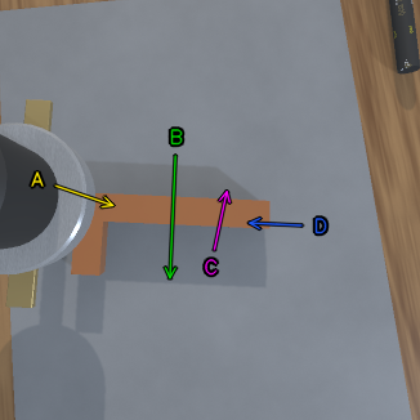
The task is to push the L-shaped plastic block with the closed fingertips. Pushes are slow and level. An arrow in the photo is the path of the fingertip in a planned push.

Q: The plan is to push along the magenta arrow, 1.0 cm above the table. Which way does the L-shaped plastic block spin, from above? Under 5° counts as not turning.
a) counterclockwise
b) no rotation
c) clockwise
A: a
